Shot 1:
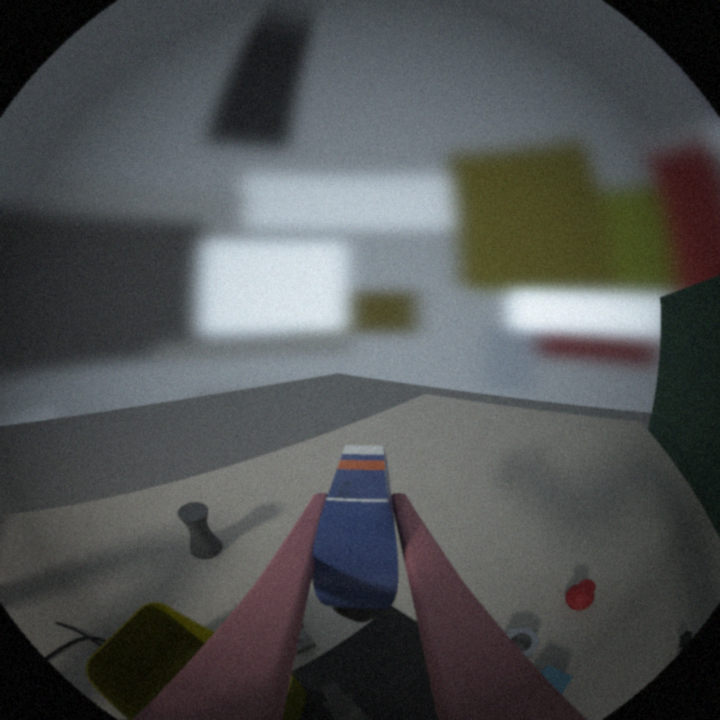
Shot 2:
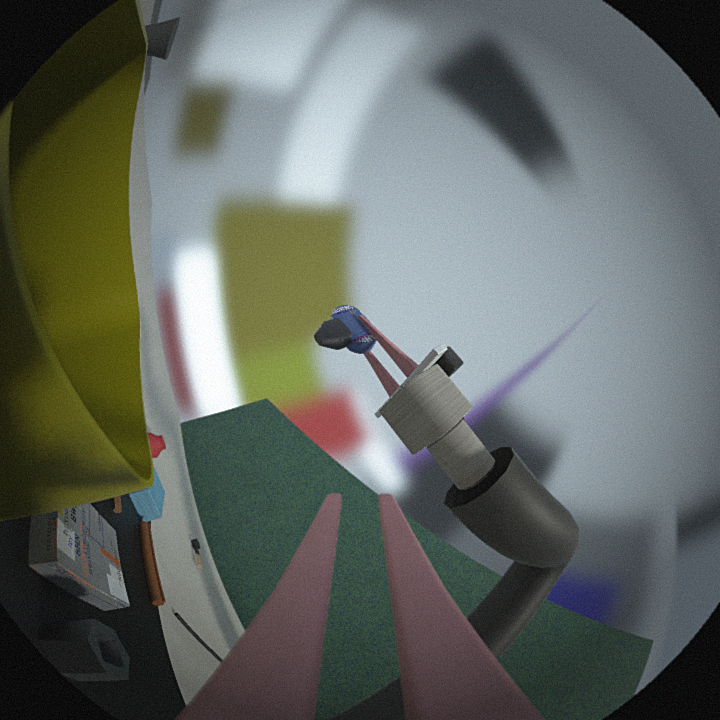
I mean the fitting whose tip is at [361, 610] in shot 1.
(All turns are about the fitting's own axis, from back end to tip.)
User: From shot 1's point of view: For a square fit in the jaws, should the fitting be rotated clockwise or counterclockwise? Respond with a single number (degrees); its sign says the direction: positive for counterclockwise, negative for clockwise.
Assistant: 3
